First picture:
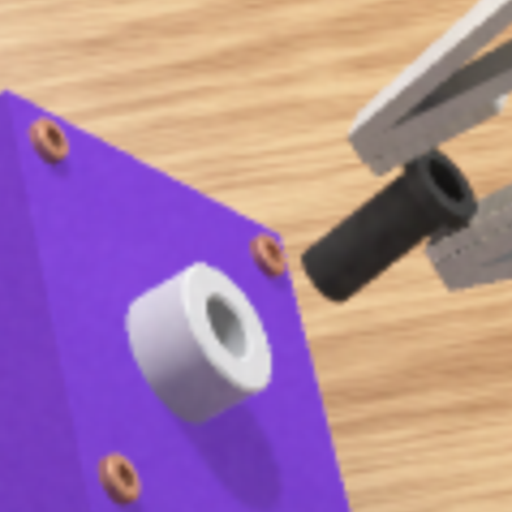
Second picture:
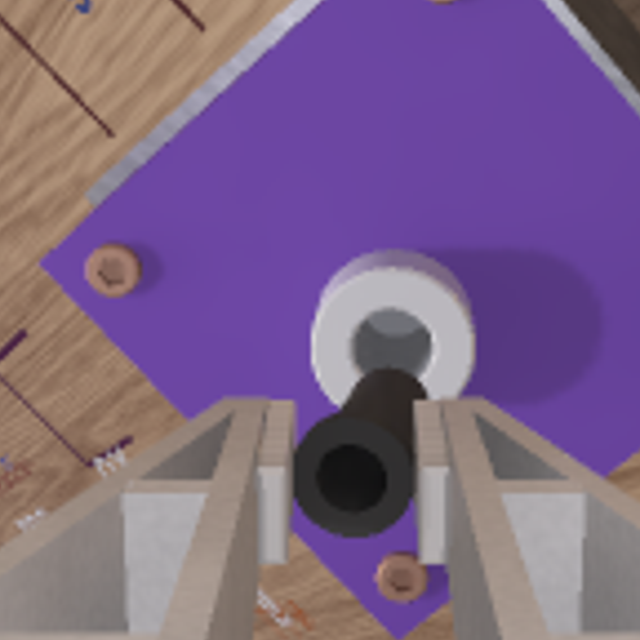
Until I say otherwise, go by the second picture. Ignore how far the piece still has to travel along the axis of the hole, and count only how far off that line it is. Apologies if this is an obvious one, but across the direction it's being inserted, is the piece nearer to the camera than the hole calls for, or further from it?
further
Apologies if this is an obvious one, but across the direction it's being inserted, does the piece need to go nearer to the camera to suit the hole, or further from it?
nearer
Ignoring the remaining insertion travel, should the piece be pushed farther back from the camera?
No.
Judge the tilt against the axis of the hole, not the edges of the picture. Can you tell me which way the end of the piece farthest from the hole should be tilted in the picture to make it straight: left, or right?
Right
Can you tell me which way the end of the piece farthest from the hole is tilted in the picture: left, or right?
Left
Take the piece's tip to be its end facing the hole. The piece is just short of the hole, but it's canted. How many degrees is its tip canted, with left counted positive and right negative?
-8°
